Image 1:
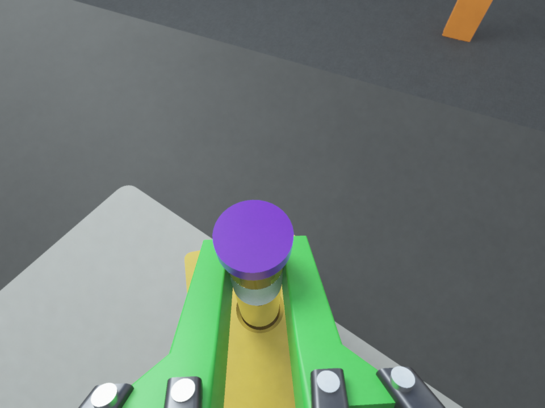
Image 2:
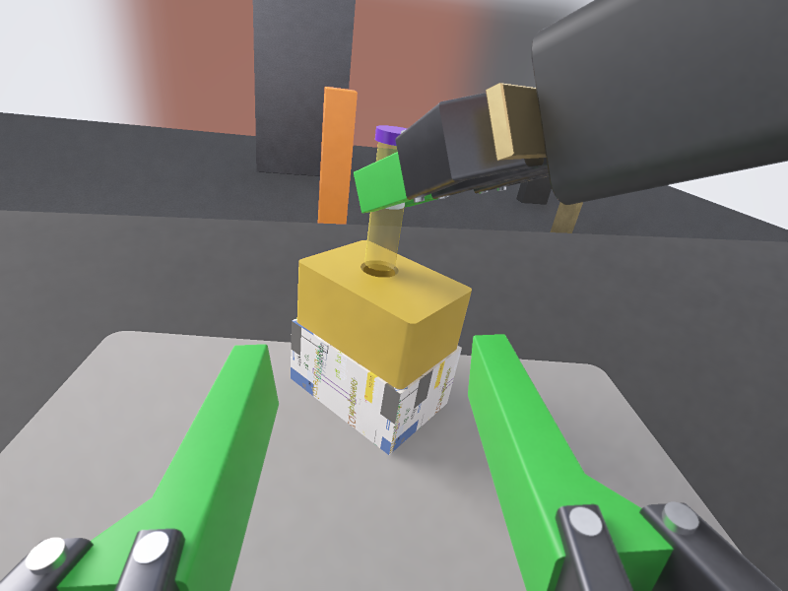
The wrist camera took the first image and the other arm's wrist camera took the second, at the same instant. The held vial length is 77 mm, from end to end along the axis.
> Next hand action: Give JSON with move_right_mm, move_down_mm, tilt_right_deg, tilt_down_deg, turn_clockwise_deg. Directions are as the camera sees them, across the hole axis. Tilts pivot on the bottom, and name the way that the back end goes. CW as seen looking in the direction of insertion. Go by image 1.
{"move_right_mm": 0.2, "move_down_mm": -0.1, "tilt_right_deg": 0, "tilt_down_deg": 0, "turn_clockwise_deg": 0}

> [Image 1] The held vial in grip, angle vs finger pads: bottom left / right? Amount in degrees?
0°
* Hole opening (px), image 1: (260, 307)
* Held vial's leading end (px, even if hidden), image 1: (259, 306)
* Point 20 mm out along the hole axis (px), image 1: (259, 295)
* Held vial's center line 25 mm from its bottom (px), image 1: (258, 290)
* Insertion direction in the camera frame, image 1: [-0.01, 0.53, 0.85]
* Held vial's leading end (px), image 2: (379, 264)
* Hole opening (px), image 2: (379, 268)
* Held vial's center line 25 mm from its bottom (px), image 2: (385, 225)
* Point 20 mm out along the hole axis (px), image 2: (383, 237)
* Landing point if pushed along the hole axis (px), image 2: (379, 268)
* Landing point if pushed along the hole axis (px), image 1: (259, 308)
